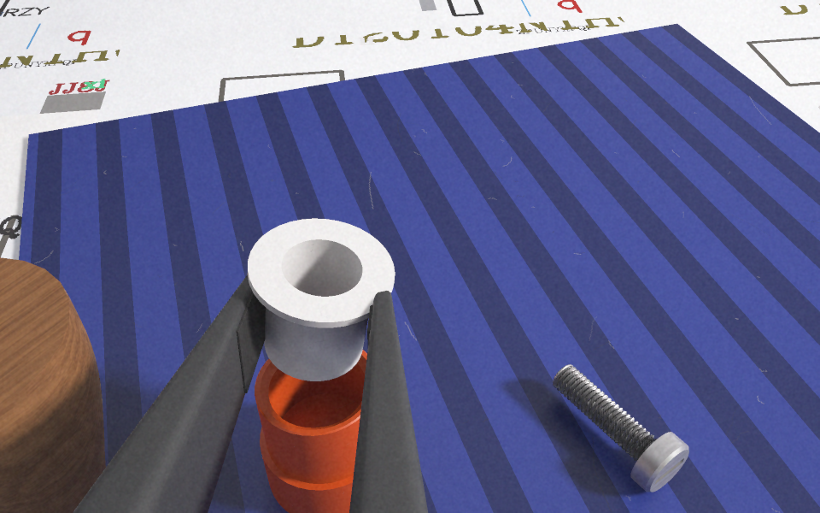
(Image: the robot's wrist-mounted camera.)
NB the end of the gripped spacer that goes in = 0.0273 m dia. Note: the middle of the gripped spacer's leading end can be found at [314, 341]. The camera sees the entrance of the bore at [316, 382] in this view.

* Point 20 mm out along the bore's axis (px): [309, 335]
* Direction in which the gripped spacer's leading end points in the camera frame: [-0.16, 0.71, 0.68]
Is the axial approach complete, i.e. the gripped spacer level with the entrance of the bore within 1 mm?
No
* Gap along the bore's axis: 10.9 mm
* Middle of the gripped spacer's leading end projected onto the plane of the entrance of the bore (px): [317, 366]
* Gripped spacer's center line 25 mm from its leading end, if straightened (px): [304, 276]
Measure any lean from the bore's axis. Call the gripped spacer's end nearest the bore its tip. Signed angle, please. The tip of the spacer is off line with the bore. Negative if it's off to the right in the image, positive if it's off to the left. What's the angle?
9.3°
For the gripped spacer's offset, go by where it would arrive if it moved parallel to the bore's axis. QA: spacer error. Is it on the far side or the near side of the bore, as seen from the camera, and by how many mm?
Far side, 5.6 mm
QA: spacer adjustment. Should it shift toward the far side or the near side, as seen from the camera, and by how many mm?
Near side, 5.6 mm
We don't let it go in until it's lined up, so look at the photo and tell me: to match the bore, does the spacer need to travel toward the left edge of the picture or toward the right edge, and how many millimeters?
Toward the left edge, 1.0 mm
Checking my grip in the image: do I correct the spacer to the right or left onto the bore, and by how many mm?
Left, 1.0 mm
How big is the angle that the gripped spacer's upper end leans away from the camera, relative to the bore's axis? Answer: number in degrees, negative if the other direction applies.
-2.7
